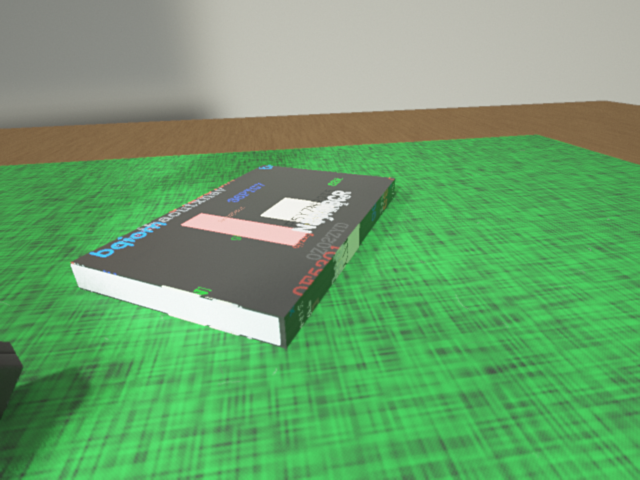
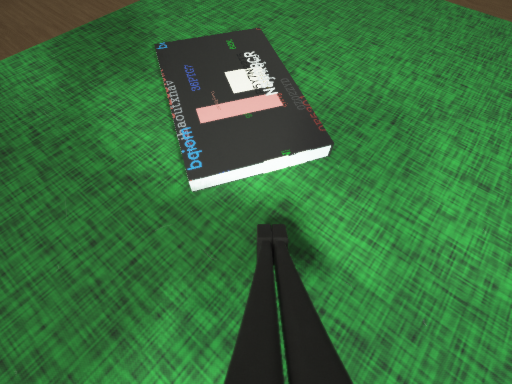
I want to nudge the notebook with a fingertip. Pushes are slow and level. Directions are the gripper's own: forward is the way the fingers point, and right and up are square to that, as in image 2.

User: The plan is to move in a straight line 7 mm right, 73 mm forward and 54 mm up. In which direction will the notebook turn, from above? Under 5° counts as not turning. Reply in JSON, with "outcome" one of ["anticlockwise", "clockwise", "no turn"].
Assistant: {"outcome": "anticlockwise"}

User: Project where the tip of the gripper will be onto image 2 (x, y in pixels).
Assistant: (277, 116)

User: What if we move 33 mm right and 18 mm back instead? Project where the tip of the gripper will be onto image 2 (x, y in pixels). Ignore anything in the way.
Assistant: (343, 258)

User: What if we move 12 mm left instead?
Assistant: (248, 236)

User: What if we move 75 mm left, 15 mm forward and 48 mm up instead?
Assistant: (126, 137)
